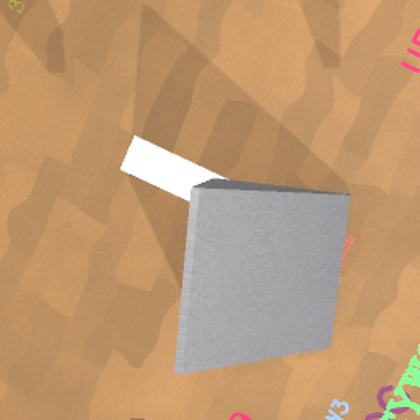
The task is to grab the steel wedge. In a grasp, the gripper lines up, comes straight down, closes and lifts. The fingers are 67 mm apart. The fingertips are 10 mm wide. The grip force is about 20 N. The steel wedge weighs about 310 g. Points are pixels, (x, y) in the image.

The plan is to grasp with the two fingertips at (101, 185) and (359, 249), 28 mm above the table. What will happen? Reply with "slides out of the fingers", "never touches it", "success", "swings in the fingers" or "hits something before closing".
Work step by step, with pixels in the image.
Way in: clear.
The fingers overlap it by 9 mm from their tips.
Width at the pads: 12 mm
Once gripped, the pads press on it about 25° from head-on.
Weight: about 310 g
Center of mass: (250, 269), 20 mm horizontally from the middle of where it's gripped
That's more twist than the pads can resist.
Answer: swings in the fingers
